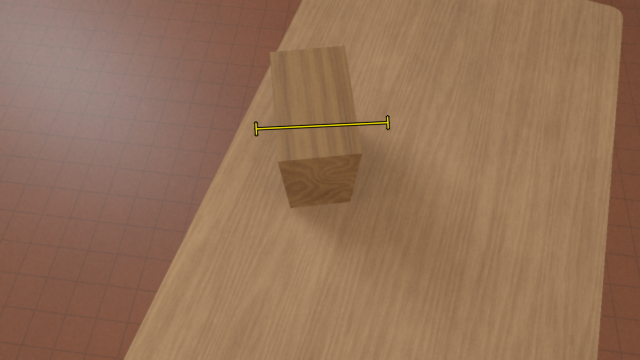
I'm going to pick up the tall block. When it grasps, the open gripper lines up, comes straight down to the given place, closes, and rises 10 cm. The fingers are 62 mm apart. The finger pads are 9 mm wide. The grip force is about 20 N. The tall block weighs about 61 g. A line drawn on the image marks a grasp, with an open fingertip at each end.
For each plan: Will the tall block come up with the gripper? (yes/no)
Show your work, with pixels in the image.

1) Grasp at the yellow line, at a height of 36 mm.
Open fingertips: (256, 128) and (387, 122)
Way in: clear.
The fingers overlap it by 25 mm from their tips.
Width at the pads: 32 mm
Once gripped, the pads press on it head-on.
Weight: about 61 g
Center of mass: (314, 135), 2 mm horizontally from the middle of where it's gripped
The pads can hold that.
Answer: yes
